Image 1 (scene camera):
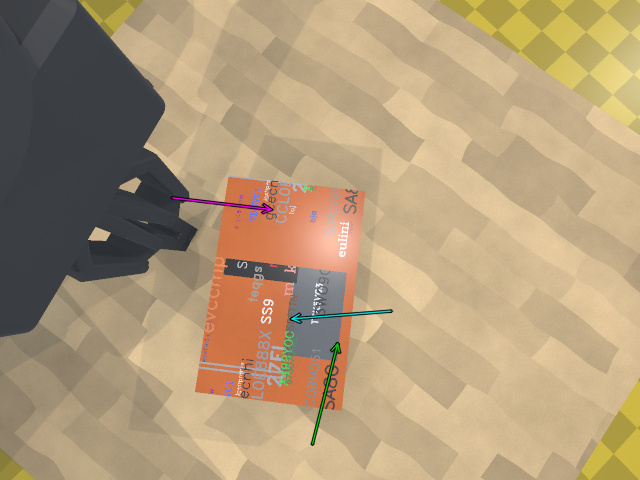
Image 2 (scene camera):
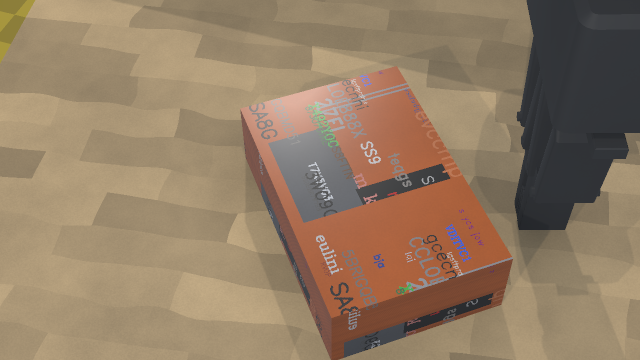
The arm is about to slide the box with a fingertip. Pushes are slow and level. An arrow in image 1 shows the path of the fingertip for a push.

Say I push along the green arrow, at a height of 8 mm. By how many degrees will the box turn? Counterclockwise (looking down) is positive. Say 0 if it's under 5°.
20

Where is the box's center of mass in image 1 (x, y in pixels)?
(286, 288)
